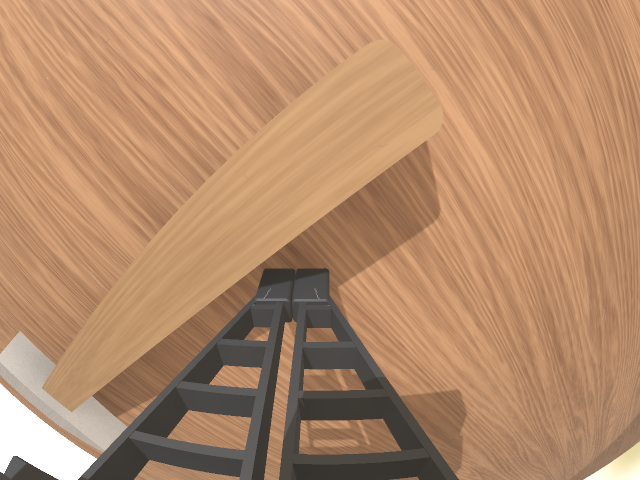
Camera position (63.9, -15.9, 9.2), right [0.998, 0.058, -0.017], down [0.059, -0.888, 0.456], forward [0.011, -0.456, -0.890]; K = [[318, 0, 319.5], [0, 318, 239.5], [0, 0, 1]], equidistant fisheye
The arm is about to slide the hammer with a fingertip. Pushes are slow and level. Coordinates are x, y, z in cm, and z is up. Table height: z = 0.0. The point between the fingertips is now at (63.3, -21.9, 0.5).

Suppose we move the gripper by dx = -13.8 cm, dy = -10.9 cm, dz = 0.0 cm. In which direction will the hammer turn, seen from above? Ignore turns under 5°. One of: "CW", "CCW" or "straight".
straight

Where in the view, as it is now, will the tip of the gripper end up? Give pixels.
(88, 394)
